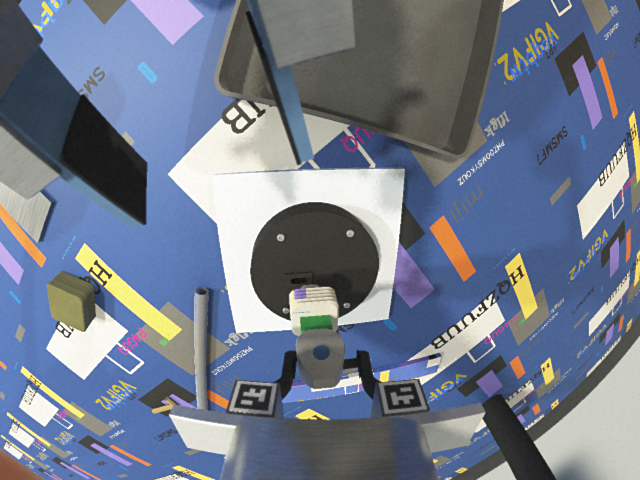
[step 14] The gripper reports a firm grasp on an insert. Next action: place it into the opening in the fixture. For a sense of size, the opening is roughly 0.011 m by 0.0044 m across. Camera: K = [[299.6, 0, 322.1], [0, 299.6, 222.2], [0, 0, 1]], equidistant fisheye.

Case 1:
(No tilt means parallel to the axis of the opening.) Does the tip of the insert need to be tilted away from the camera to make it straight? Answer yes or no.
yes

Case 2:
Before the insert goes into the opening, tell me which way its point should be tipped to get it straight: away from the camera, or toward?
Away

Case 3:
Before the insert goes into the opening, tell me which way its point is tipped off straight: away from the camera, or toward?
Toward

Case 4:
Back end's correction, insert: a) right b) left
a

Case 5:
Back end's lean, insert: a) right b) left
b

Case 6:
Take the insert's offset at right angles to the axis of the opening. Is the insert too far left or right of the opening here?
right

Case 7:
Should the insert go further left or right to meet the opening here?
left

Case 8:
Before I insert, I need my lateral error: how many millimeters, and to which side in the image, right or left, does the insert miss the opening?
6.1 mm, right
